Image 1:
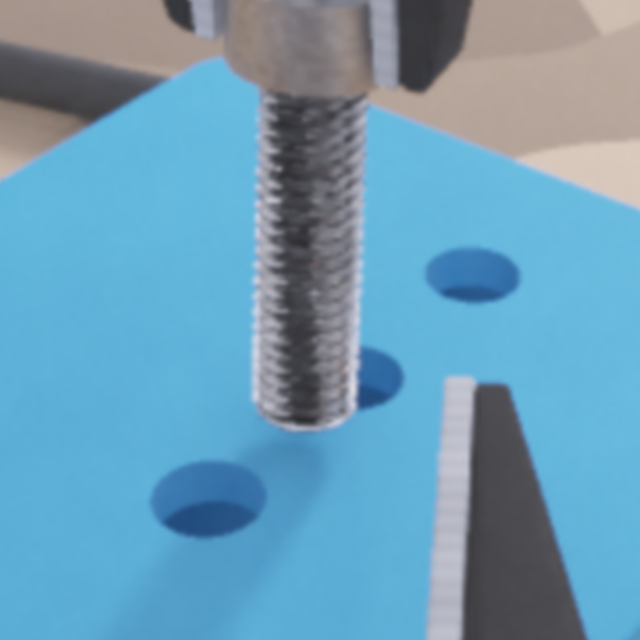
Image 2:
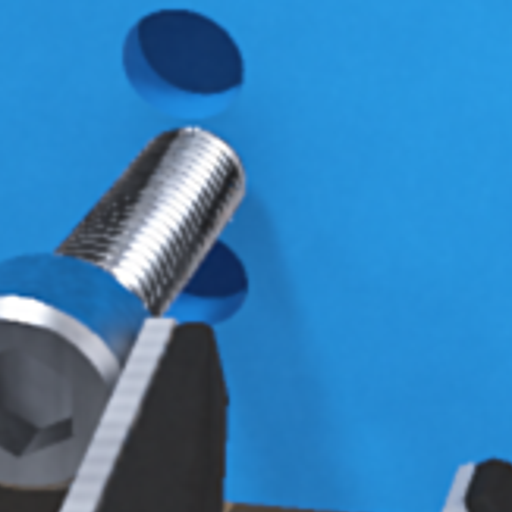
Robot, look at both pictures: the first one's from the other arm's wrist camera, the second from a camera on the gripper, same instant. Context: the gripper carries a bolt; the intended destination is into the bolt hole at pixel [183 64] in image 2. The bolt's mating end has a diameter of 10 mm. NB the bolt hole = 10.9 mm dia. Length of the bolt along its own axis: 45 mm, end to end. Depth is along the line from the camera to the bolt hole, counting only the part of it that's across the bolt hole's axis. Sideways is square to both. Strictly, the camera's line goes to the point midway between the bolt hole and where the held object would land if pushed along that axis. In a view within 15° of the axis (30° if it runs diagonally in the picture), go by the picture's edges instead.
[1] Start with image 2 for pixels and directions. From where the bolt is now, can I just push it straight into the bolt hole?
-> Not yet. Tilt the bolt's back end 4 degrees right and 5 degrees away from the camera, pivoting on its leading end. Move the bolt 5.6 mm left and 7.9 mm toward the camera. Then push it straight in.
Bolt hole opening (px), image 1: (351, 377)
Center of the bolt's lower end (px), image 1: (304, 407)
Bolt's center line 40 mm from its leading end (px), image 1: (315, 22)
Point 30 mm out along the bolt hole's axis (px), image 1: (350, 125)
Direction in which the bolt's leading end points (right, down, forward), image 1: [-0.09, 0.84, 0.54]
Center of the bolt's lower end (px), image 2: (193, 175)
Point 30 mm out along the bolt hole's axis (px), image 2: (86, 220)
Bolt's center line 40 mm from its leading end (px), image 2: (43, 368)
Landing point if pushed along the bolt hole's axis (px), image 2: (201, 160)
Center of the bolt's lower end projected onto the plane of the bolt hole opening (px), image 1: (305, 431)
